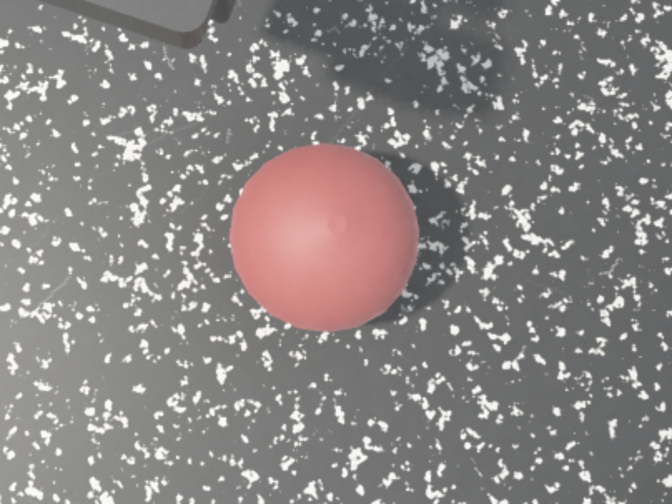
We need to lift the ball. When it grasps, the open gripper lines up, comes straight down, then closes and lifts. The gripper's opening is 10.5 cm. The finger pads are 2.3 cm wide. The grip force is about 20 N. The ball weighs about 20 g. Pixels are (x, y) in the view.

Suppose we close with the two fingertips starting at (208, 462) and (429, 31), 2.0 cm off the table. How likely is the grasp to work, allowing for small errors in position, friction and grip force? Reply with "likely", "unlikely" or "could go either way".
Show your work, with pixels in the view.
Way in: clear.
The fingers overlap it by 2.0 cm from their tips.
Width at the pads: 3.9 cm
Once gripped, the pads press on it head-on.
Weight: about 20 g
Center of mass: (323, 236), 0.0 cm horizontally from the middle of where it's gripped
The pads can hold that.
Answer: likely
